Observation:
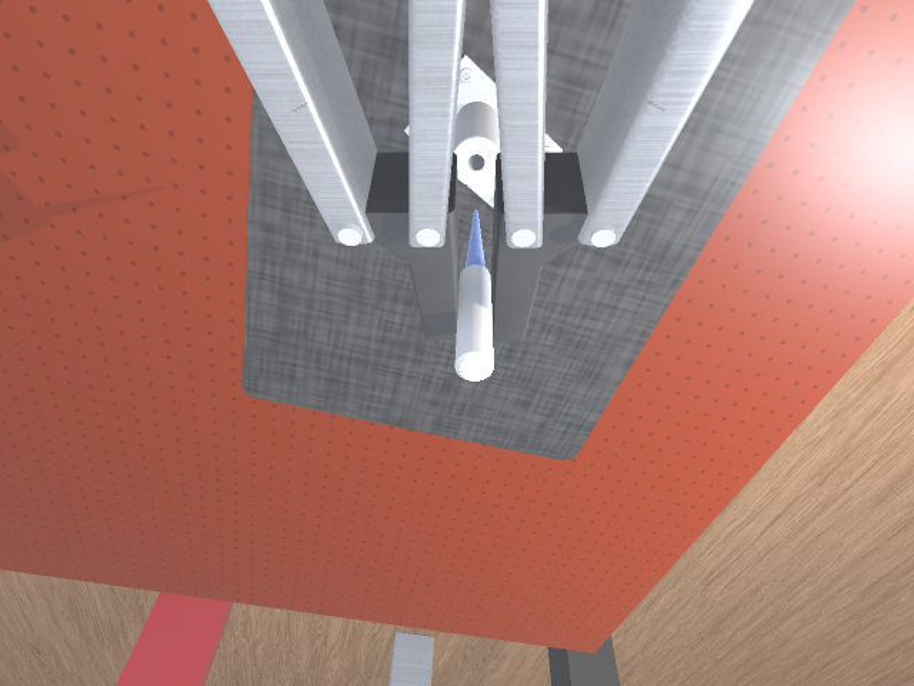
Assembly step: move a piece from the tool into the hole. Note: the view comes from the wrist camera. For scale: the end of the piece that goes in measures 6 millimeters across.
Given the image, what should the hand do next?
It's lined up and straight, so guide it straight in.

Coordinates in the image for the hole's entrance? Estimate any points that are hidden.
[476, 162]

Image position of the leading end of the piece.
[475, 211]

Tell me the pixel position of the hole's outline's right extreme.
[484, 162]

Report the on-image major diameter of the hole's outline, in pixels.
17 px

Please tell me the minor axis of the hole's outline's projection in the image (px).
16 px

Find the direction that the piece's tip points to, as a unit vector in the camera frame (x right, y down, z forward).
[0.03, -0.61, 0.79]

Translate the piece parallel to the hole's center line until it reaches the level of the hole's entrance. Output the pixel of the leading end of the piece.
[476, 162]
